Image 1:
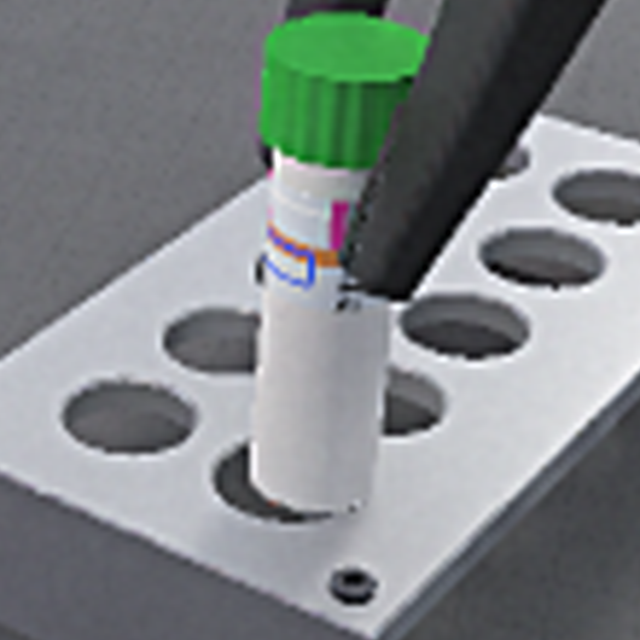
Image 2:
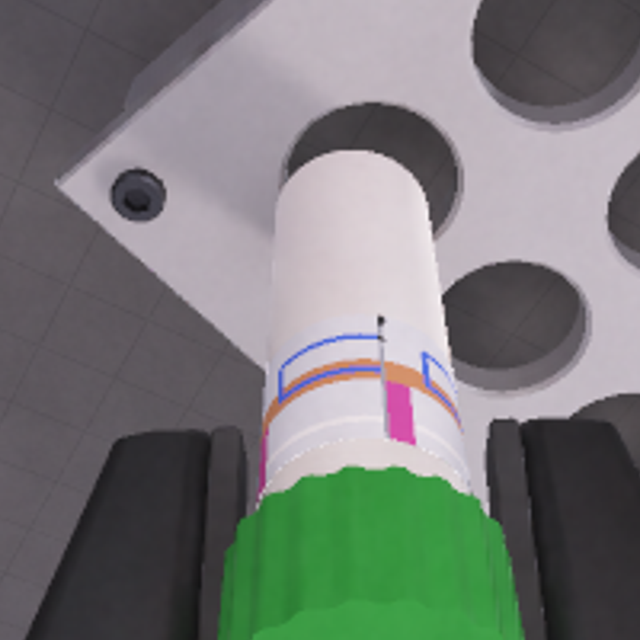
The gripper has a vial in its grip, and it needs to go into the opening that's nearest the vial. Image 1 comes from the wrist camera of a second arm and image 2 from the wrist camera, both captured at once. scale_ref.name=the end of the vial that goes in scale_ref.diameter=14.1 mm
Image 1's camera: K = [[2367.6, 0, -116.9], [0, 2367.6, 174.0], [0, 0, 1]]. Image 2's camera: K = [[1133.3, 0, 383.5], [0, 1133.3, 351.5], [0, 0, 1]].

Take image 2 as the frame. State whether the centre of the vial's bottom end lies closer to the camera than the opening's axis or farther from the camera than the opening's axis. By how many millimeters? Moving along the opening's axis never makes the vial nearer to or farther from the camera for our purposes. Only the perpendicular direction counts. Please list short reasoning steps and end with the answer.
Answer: Image 2: tip at (351, 213), opening at (371, 186)
Image 1: tip at (311, 482), opening at (284, 478)
Let g be the gap along the axis, d the offset away from image 2's camera, and s the offset to the right in image 2
s ≈ -1.9 mm
In image 2 it looks 2.4 mm out along the axis: 0.46 g + 0.89 d + 0.02 s = 2.4
In image 1 it looks -0.2 mm out along the axis: 0.82 g + 0.21 d + 0.53 s = -0.2
Solving: g = 0.3 mm, d = 2.6 mm
Final answer: farther, 2.6 mm
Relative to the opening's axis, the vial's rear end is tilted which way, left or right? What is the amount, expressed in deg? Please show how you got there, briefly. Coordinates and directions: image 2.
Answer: Tip at (351, 213)
30 mm back along its center line: (361, 423)
If it were straight, that would be at (355, 416)
The difference has a component of 4.7 px right
At about 13.97 px/mm, that's 4.7 / 13.97 = 0.3 mm
Its rear end leans asin(0.3 / 30) = 1° that way, so its tip points left
Final answer: right, 1°
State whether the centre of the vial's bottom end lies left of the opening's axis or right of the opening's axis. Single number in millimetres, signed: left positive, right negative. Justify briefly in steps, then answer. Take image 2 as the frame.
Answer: Tip at (351, 213), opening at (371, 186)
Gap along the axis ≈ 0.3 mm
Pushed straight in, it lands at (351, 211)
Its miss has a component of 21.1 px left
Scale that way ≈ 10.81 px/mm
Offset = 21.1 / 10.81 = 2.0 mm
Final answer: 2.0
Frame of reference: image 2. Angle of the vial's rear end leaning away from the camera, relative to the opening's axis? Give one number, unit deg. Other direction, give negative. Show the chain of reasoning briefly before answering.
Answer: Tip at (351, 213)
30 mm back along its center line: (361, 423)
If it were straight, that would be at (355, 416)
The difference has a component of 7.6 px farther from the camera
At about 10.86 px/mm, that's 7.6 / 10.86 = 0.7 mm
Its rear end leans asin(0.7 / 30) = 1° that way, so its tip points closer to the camera
Final answer: 1
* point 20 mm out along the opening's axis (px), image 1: (293, 328)
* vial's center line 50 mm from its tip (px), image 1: (347, 80)
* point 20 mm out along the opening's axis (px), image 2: (378, 306)
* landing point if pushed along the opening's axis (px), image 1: (311, 485)
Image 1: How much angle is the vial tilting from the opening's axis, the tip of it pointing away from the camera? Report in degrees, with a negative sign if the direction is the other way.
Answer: -1
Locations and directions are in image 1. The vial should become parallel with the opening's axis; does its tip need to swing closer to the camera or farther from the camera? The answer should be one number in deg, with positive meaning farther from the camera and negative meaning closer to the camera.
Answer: 1
